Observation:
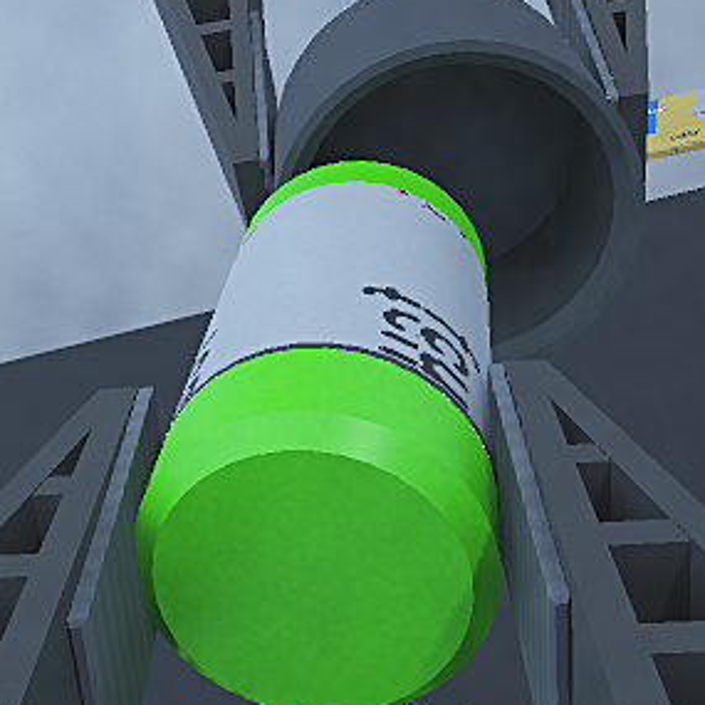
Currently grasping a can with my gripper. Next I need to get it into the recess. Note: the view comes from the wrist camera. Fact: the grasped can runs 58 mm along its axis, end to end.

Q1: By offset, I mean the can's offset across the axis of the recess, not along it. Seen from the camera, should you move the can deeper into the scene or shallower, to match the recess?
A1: Shallower
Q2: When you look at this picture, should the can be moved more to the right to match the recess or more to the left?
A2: right
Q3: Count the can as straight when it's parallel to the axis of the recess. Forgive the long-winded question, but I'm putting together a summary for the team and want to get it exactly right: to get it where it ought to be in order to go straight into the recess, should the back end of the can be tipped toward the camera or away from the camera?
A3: Away
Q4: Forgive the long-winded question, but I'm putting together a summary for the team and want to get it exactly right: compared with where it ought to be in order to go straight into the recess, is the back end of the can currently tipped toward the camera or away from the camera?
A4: Toward
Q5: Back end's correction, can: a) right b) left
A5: a
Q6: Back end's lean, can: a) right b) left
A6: b
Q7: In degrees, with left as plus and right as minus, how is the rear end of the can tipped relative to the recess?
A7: +6°
